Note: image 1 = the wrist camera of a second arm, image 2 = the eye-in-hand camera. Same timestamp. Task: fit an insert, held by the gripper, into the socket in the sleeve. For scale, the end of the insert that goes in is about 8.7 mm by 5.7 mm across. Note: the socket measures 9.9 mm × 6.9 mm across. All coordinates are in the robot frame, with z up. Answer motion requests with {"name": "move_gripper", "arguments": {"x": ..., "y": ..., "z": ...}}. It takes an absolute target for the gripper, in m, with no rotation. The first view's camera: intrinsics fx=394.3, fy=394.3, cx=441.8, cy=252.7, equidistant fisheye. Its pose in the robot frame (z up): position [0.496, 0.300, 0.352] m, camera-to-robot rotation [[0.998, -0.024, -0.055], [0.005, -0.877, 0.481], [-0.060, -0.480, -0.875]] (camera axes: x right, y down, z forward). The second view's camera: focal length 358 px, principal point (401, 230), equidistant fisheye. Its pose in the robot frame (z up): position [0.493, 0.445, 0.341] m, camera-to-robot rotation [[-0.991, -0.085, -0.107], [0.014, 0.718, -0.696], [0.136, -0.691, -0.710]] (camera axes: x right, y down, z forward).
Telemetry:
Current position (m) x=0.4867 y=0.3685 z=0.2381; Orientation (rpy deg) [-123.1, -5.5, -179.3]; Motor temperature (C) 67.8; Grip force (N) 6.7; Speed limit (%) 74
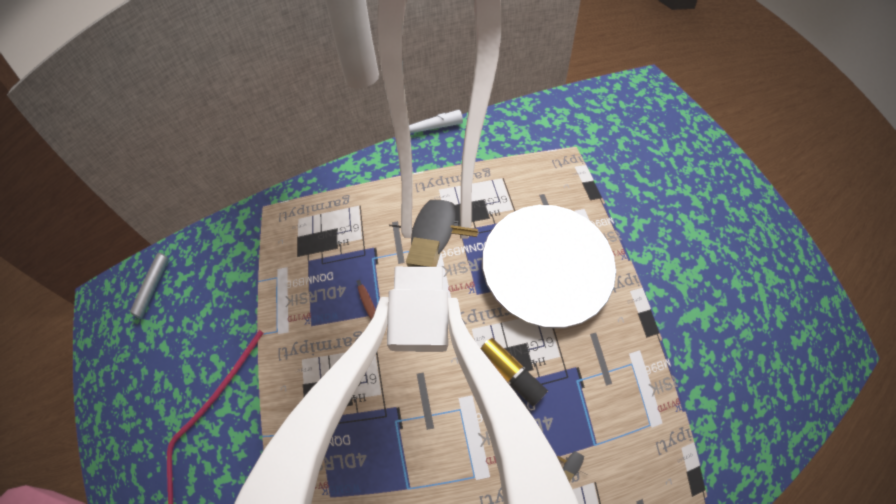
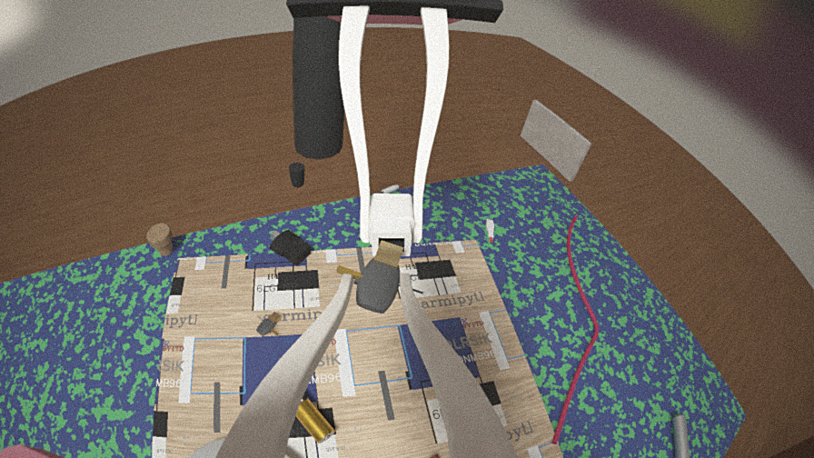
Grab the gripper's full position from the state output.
x=0.4867 y=0.3685 z=0.2381

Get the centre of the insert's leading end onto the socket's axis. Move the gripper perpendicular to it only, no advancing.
{"name": "move_gripper", "arguments": {"x": 0.4865, "y": 0.3685, "z": 0.2385}}

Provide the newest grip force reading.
6.7 N
